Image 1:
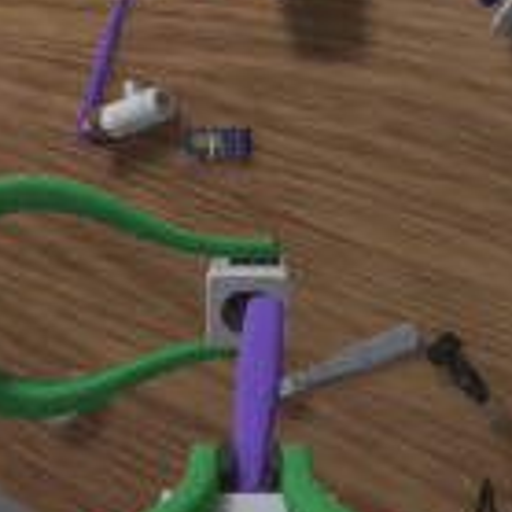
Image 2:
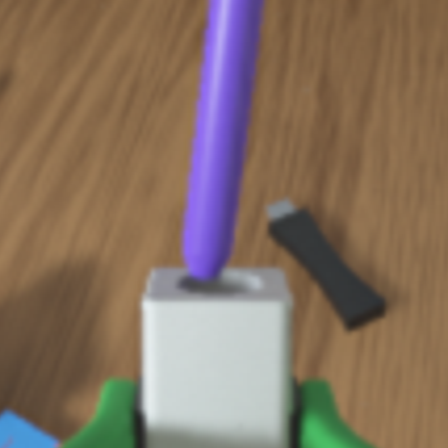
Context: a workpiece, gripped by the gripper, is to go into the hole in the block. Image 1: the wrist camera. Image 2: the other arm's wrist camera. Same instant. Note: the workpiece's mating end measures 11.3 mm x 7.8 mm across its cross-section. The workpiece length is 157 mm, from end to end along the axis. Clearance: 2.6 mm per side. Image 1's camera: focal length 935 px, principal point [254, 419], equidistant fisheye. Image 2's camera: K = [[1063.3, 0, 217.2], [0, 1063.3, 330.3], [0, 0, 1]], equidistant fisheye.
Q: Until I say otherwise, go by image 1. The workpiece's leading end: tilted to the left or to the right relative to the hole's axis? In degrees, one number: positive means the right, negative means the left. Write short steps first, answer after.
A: Leading end at [265, 305]
50 mm back along its center line: [260, 365]
If it were straight, that would be at [268, 342]
The difference has a component of 8.0 px to the left
At about 4.13 px/mm, that's 8.0 / 4.13 = 1.9 mm
Its rear end leans asin(1.9 / 50) = 2° that way, so its leading end points to the right
So: +2
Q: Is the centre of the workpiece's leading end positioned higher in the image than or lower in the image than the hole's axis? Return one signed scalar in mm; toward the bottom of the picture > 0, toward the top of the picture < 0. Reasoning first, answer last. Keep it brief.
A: Leading end at [265, 305], hole at [248, 312]
Gap along the axis ≈ 0.5 mm
Pushed straight in, it lands at [265, 305]
Its miss has a component of 7.2 px toward the top of the picture
Scale that way ≈ 3.34 px/mm
Offset = 7.2 / 3.34 = 2.2 mm
So: -2.2
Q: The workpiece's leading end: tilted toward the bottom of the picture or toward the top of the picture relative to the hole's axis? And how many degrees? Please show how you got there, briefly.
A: Leading end at [265, 305]
50 mm back along its center line: [260, 365]
If it were straight, that would be at [268, 342]
The difference has a component of 23.1 px toward the bottom of the picture
At about 4.01 px/mm, that's 23.1 / 4.01 = 5.8 mm
Its rear end leans asin(5.8 / 50) = 7° that way, so its leading end points toward the top of the picture
So: up, 7°
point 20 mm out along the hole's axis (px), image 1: [248, 326]
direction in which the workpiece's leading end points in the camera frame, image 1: [0.04, -0.40, 0.91]
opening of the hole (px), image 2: [218, 282]
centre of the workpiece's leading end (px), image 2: [205, 273]
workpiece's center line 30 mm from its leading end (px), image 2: [227, 86]
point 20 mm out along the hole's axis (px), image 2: [218, 154]
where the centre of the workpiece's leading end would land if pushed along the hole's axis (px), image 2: [205, 276]
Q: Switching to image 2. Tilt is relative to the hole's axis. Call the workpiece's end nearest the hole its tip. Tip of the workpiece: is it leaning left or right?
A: Left.
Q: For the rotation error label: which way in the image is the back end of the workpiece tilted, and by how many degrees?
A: Right, 7°
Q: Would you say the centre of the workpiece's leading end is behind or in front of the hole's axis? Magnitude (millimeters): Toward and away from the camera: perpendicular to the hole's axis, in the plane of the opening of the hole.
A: behind, 5.0 mm
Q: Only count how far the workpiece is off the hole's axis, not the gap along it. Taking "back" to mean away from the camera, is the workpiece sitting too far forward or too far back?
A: too far back
